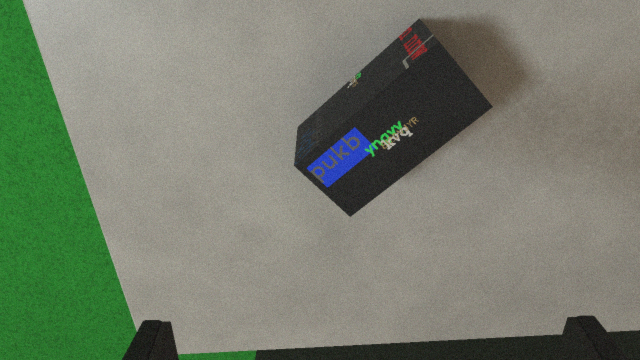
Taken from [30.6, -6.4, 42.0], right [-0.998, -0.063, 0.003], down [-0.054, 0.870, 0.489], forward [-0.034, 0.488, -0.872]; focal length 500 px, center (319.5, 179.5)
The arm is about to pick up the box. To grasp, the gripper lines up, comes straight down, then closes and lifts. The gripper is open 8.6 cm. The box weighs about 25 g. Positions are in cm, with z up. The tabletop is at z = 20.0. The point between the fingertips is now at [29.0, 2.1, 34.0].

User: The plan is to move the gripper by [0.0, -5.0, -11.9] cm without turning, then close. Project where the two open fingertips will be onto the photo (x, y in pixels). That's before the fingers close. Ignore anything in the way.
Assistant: [241, 6] and [467, 4]

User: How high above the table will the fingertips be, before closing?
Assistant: 2.1 cm

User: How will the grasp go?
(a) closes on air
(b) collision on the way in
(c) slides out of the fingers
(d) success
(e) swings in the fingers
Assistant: a
